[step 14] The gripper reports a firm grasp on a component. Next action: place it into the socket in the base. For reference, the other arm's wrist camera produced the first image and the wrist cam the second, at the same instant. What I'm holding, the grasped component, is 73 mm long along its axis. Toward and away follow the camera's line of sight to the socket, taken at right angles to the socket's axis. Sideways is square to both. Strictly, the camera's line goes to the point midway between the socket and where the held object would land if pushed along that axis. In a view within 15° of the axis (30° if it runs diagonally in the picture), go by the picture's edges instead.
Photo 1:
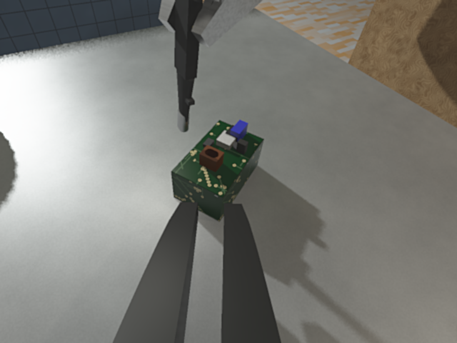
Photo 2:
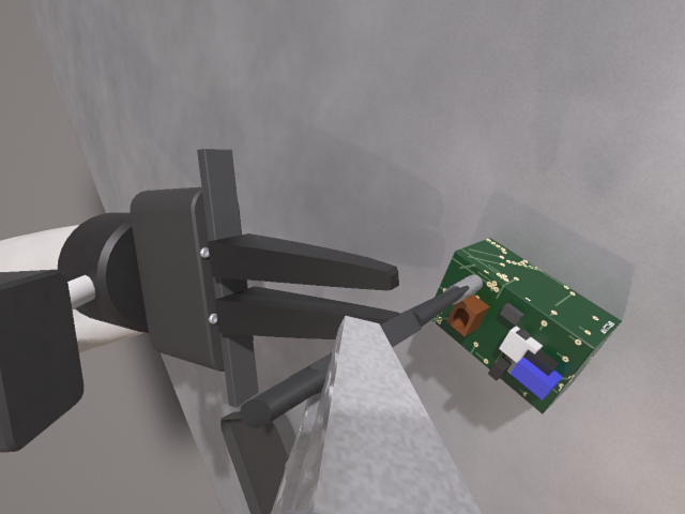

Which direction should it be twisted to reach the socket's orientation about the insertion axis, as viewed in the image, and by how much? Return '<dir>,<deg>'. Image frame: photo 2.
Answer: counterclockwise,30

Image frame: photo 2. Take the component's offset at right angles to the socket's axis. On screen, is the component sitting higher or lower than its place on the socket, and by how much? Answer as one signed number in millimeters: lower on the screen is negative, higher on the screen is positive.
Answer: +7.6 mm

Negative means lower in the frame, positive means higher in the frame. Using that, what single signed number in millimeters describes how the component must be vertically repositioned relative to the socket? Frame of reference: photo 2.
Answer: -7.6 mm

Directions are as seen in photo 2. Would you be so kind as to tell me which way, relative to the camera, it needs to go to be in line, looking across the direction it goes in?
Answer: Away from the camera

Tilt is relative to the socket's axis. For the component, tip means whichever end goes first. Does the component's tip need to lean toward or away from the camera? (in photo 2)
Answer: It needs to lean away from the camera.

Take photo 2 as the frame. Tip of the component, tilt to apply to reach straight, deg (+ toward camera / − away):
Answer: -2°

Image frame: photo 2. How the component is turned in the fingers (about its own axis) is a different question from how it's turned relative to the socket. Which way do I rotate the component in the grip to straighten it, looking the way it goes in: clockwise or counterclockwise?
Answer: counterclockwise

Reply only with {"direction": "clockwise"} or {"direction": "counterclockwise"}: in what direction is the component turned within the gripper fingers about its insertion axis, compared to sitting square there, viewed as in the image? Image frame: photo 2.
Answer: {"direction": "clockwise"}

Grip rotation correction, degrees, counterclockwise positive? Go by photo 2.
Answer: +22°

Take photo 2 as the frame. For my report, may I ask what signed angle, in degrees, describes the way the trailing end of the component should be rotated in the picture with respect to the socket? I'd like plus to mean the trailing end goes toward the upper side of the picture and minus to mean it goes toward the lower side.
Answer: +3°

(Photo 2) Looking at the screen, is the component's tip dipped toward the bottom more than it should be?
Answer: No

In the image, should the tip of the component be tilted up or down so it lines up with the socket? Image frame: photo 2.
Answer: down
